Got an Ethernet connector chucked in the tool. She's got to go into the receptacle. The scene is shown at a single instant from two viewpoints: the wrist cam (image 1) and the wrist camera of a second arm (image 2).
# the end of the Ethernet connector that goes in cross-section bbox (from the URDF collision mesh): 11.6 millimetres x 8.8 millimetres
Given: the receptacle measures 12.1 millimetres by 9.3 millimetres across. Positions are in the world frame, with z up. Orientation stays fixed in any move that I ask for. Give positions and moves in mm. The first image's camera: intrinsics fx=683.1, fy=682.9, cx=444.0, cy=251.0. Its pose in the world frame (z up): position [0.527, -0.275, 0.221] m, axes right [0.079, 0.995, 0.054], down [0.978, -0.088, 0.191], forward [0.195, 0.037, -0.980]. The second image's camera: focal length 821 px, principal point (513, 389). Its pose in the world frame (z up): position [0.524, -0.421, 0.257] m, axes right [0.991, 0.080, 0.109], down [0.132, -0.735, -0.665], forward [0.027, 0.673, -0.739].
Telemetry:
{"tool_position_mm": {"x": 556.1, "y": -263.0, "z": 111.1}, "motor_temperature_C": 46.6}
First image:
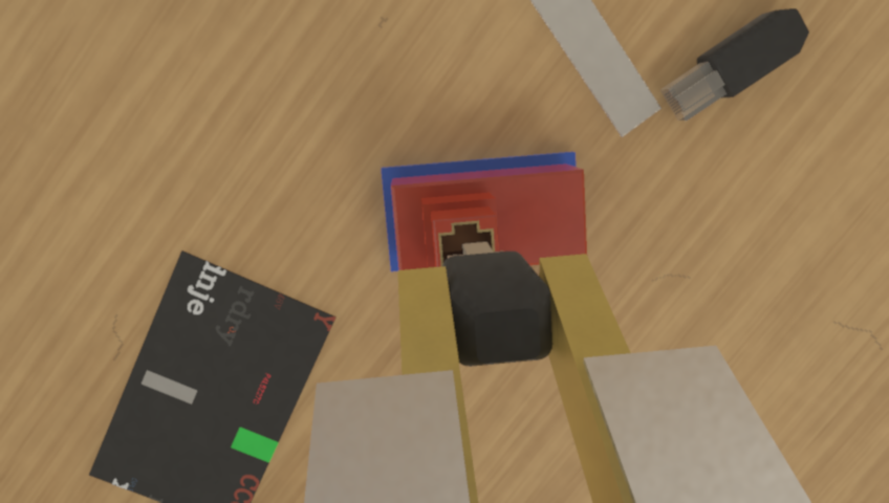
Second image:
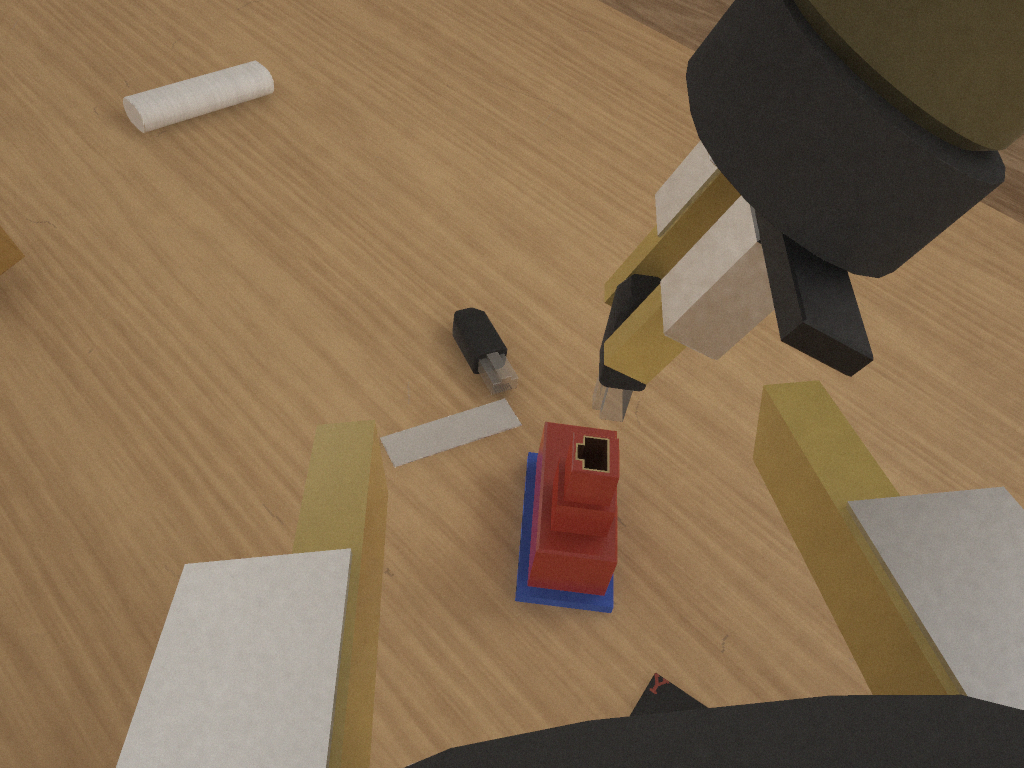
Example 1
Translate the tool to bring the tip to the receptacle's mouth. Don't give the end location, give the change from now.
{"x": -0.1, "y": 0.0, "z": -22.9}
